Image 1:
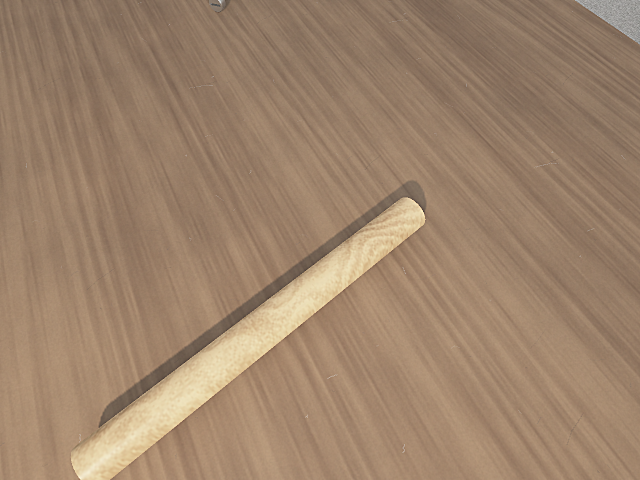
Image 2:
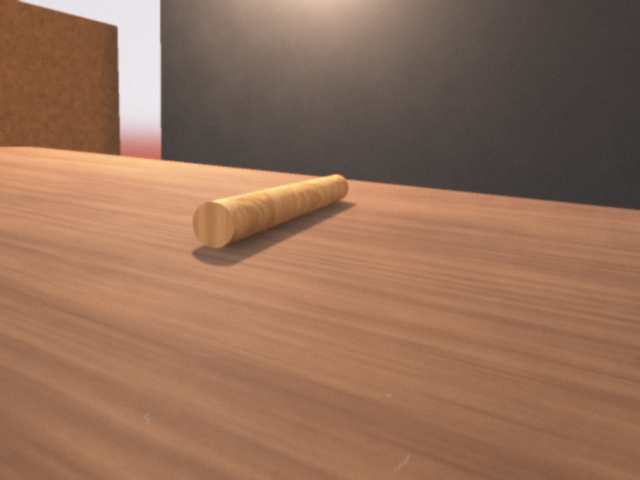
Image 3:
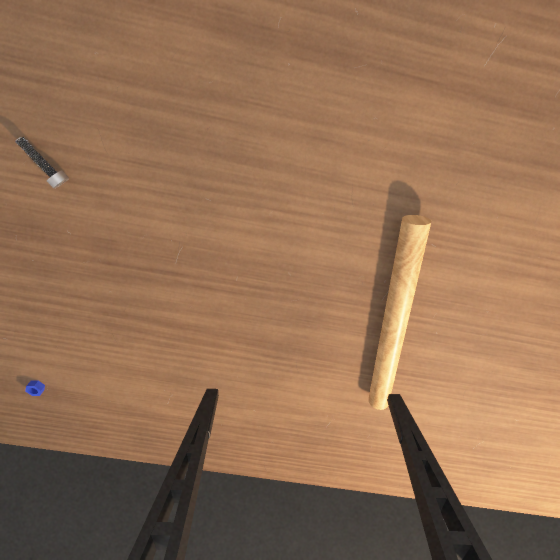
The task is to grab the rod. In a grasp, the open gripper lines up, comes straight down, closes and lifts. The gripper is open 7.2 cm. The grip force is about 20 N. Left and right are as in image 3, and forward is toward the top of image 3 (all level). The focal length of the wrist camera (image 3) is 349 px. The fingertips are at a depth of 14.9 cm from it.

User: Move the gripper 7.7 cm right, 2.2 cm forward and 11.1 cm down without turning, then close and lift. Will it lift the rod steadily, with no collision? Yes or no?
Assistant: Yes

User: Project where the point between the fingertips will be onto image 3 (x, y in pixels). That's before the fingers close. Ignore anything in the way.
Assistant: (414, 239)
